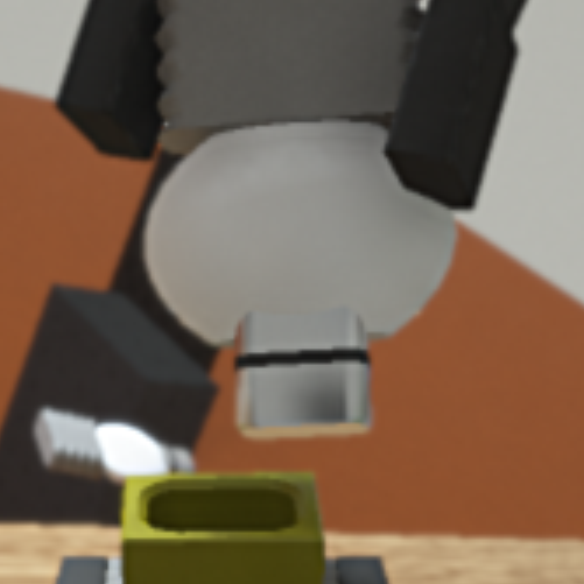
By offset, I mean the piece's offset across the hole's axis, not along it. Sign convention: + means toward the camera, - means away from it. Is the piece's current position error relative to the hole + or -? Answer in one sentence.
The error is -.
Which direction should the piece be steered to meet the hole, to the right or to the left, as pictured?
It should be steered to the left.
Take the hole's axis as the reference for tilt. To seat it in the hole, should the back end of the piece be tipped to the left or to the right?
right
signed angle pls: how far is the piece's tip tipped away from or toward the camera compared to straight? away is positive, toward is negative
-33°
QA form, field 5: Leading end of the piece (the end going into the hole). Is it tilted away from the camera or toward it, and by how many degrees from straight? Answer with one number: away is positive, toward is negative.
-33°
